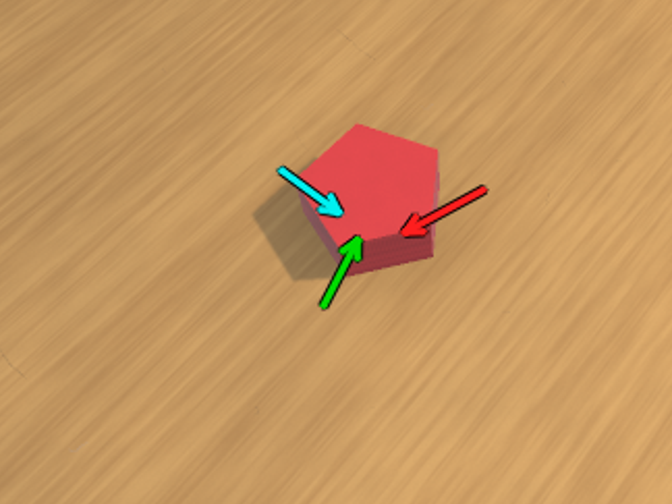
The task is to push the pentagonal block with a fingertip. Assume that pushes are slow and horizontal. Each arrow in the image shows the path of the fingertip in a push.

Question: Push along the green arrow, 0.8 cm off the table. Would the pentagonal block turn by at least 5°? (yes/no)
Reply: no

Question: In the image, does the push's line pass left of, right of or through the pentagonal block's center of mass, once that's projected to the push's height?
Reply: Through it

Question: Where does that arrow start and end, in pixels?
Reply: From [323, 305] to [357, 240]
